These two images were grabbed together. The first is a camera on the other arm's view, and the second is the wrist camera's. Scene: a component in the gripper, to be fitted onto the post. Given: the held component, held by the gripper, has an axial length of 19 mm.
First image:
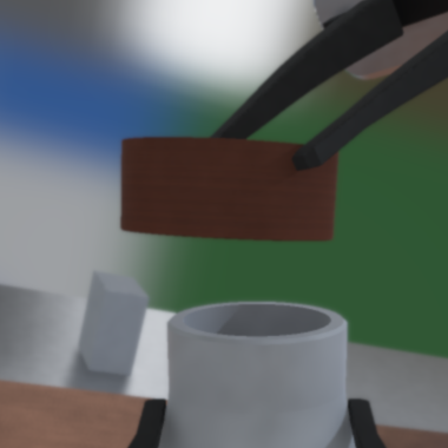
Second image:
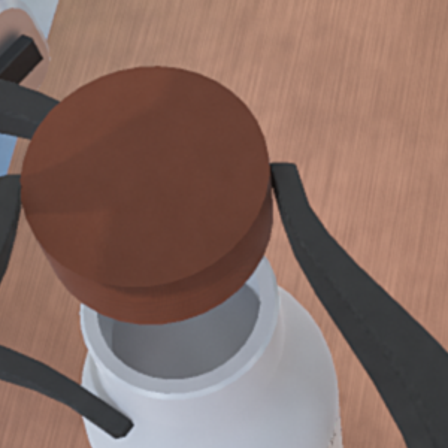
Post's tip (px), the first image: [257, 318]
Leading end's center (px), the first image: [227, 234]
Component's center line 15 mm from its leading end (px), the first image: [230, 166]
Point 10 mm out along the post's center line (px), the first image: [257, 278]
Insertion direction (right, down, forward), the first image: [0.00, 0.96, 0.29]
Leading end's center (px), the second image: [156, 214]
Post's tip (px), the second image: [177, 300]
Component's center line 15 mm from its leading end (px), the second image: [145, 180]
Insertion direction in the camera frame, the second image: [0.19, 0.59, 0.78]
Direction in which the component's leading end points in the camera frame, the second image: [0.16, 0.53, 0.83]
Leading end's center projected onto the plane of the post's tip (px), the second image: [172, 263]
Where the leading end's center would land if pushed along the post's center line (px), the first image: [228, 324]

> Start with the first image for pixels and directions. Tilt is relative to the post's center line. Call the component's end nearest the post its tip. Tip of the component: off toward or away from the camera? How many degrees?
Toward, 4°

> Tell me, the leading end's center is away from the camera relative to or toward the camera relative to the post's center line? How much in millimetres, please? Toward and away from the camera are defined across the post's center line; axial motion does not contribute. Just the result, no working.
Toward, 6 mm

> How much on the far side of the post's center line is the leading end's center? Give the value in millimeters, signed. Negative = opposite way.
-6

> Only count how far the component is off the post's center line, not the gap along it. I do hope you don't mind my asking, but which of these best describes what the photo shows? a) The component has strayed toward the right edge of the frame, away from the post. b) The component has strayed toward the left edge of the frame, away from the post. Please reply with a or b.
b

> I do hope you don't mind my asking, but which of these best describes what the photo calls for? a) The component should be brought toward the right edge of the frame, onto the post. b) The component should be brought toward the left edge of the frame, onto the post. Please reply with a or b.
a
